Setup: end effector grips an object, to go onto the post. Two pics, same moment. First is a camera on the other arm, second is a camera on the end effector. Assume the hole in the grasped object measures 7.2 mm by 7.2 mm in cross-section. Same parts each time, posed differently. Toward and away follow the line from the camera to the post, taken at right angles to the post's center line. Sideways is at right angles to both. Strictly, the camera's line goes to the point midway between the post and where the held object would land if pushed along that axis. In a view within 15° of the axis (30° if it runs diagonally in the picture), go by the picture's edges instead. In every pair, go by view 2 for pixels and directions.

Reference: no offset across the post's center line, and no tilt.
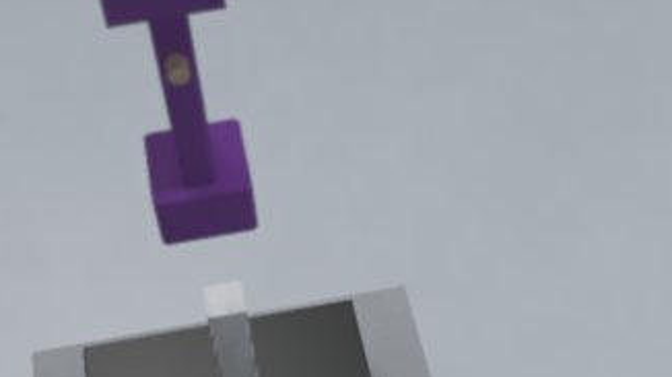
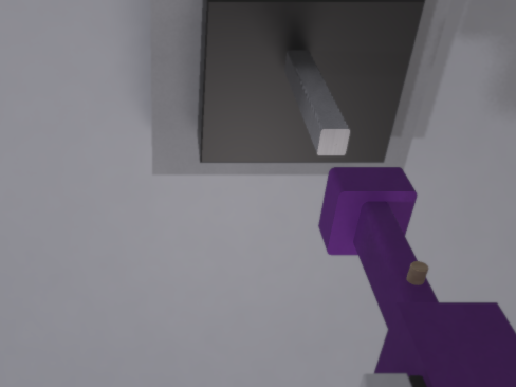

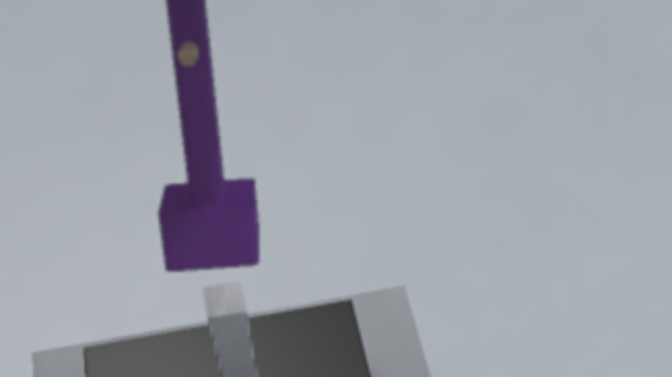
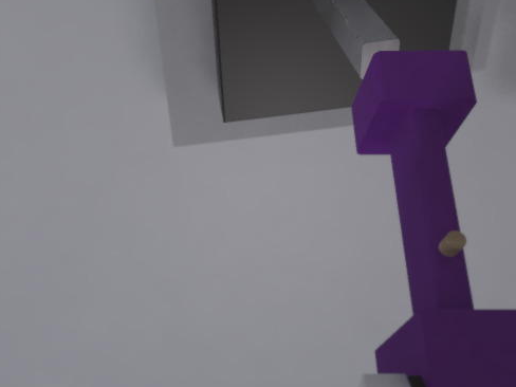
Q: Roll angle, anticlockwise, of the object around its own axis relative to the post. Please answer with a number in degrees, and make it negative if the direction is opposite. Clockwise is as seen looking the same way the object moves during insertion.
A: -6
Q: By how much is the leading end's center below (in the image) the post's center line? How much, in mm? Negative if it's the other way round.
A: -1.9
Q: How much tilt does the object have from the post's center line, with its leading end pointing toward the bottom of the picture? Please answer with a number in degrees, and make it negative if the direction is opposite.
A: -29
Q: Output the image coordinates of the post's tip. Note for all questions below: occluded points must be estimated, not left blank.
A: (379, 59)
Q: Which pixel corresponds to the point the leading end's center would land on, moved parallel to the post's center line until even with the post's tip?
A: (381, 49)
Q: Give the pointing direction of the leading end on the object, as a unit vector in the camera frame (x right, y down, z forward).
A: [0.01, -0.94, 0.35]

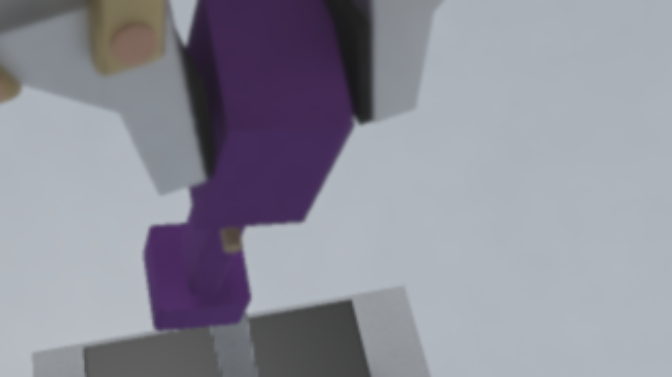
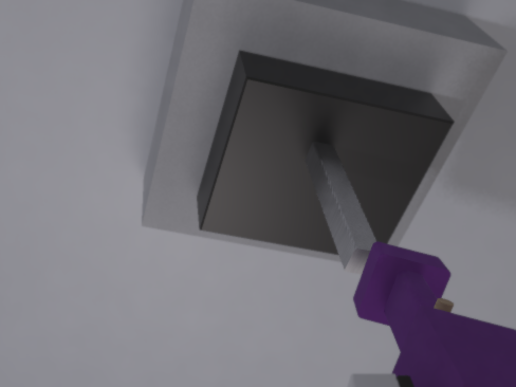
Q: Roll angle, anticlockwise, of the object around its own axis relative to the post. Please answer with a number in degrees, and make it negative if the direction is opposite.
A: 2
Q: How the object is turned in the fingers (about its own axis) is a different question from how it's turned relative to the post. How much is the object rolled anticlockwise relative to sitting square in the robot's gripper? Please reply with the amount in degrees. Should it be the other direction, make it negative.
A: -12
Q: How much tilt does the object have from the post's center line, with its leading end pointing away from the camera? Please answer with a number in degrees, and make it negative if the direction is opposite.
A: 22
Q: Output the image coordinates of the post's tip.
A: (363, 262)
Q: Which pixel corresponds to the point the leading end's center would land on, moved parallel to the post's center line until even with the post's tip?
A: (386, 259)
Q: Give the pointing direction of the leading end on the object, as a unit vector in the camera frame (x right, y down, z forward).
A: [0.17, -0.36, 0.92]

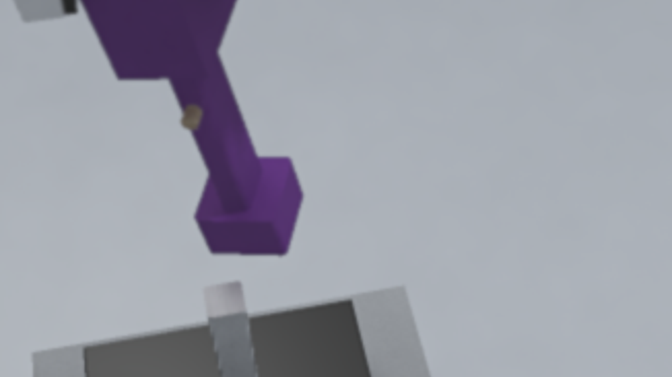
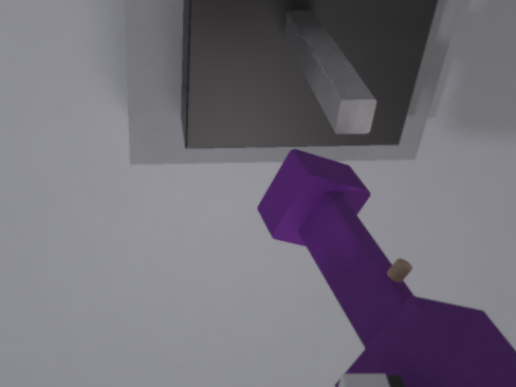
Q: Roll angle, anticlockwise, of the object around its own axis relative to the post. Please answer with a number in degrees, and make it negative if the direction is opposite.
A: -22
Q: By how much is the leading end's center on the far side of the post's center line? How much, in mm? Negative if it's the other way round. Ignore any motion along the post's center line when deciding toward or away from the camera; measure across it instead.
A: 7.7
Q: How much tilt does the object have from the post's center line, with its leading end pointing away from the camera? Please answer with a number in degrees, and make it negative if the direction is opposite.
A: -7
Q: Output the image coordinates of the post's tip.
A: (355, 117)
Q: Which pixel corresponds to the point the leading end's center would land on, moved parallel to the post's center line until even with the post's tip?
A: (301, 184)
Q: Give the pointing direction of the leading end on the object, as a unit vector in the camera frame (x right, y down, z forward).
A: [-0.20, -0.68, 0.70]

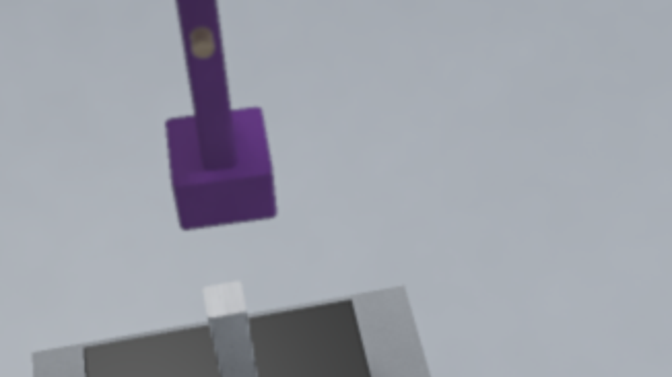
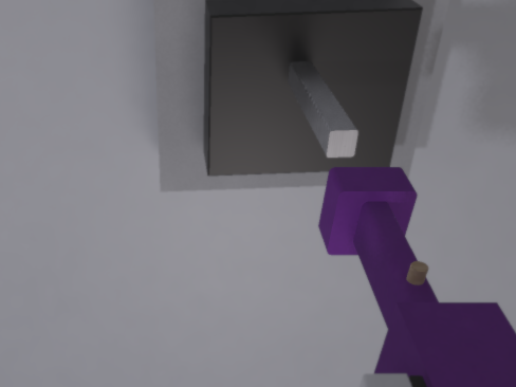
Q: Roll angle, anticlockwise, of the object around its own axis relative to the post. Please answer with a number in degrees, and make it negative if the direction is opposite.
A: -2
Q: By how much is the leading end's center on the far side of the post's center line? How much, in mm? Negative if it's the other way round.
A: -1.9
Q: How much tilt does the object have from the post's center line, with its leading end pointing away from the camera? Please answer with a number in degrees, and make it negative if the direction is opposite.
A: -2
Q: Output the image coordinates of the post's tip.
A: (342, 144)
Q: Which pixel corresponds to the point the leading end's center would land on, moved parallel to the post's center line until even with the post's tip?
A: (328, 144)
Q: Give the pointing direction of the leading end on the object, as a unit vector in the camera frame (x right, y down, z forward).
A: [0.00, -0.65, 0.76]
